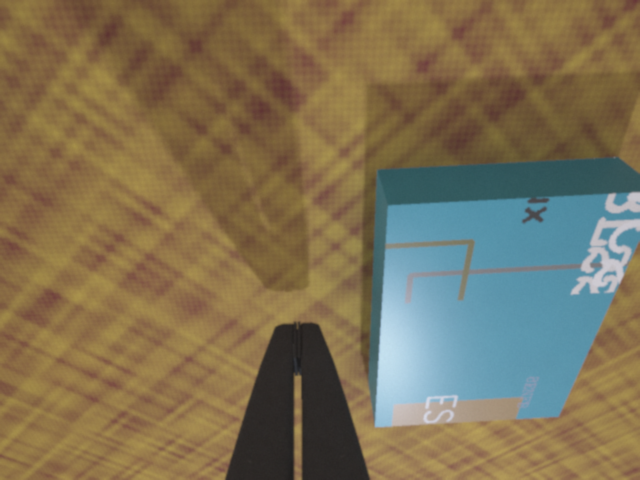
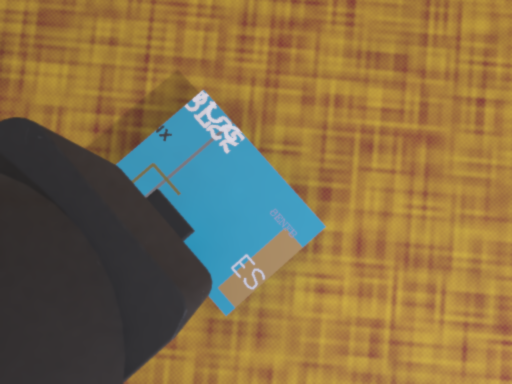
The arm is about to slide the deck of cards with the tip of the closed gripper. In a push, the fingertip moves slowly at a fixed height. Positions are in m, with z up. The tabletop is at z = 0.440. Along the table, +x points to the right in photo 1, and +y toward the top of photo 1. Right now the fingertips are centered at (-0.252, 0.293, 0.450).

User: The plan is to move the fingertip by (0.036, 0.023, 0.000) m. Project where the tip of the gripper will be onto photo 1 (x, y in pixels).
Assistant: (419, 270)

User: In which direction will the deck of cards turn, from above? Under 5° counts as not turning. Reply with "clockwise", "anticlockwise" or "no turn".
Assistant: clockwise

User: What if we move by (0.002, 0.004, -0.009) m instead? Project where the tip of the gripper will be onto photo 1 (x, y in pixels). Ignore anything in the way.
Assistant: (303, 301)
